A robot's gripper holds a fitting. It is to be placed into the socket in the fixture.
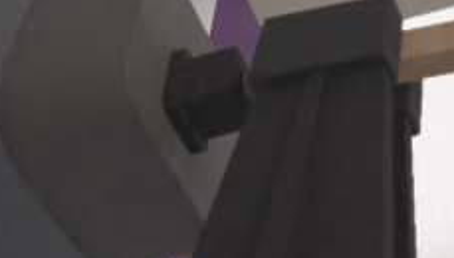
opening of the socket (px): [244, 86]
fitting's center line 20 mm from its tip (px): [349, 66]
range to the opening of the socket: 16.3 cm
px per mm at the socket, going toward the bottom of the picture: 5.4
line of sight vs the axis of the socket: 74°
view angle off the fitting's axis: 65°
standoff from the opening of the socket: 0.1 cm
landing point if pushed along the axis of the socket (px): [242, 87]

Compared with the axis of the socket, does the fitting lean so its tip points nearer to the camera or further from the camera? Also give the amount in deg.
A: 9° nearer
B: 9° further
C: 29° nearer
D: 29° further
B

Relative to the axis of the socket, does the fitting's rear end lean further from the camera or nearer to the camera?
nearer

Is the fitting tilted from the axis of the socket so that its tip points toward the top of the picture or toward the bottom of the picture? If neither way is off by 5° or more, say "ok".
ok

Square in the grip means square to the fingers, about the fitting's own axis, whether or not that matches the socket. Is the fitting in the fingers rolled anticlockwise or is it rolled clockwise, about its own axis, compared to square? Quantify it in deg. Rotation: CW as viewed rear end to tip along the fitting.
Unclear from this view: probably between 14° clockwise and 22° anticlockwise. I'd look again from closer, or from another side.

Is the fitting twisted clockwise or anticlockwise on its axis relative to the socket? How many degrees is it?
Unclear from this view: probably between 21° clockwise and 16° anticlockwise. I'd look again from closer, or from another side.
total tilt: 9°
